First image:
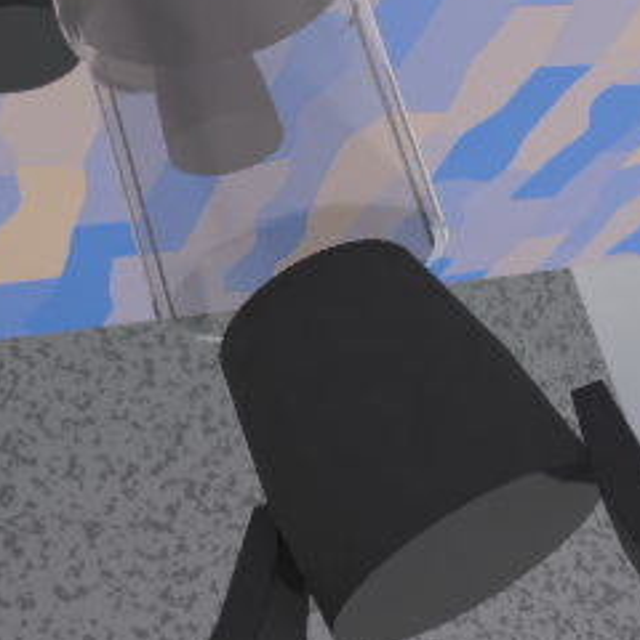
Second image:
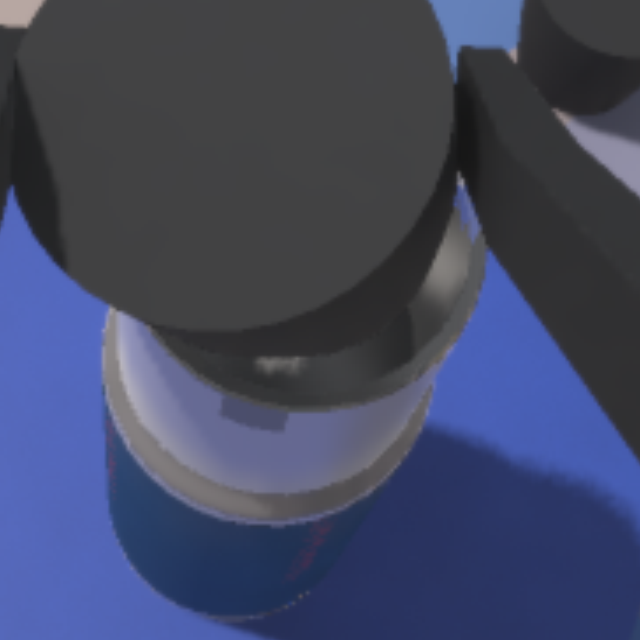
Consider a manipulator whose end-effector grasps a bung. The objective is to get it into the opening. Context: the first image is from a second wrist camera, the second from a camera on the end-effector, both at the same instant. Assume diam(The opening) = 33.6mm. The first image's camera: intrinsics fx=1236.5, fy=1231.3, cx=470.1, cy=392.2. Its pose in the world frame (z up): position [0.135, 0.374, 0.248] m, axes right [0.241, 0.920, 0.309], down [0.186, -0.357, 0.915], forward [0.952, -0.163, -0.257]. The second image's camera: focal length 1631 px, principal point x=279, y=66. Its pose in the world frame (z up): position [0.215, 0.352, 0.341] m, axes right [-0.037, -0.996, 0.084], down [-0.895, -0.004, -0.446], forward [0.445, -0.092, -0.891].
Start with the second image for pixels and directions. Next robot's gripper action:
Swing the bung's rear end 13° right and 11° away from the camera, pivoting on its leading end. Shift the bung 0.5 mm right and 1.5 mm away from the camera. Then slide it straight in.

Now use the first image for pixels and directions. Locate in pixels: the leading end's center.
x=321, y=317

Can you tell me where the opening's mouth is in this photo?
x=304, y=279

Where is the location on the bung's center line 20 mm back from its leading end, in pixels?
x=401, y=445

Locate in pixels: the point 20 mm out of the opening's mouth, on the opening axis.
x=351, y=428

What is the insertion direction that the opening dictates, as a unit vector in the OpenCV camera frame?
[-0.31, -0.92, 0.26]

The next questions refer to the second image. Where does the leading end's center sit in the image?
x=301, y=218

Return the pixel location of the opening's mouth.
x=304, y=228

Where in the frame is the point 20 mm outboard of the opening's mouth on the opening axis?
x=326, y=148

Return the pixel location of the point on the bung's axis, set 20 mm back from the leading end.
x=262, y=161

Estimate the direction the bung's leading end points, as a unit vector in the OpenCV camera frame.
[0.18, 0.33, 0.93]

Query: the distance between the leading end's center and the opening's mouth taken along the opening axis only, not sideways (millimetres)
6.0

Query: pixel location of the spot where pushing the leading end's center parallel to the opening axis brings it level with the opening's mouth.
x=295, y=240

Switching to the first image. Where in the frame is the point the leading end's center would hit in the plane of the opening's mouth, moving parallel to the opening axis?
x=307, y=273
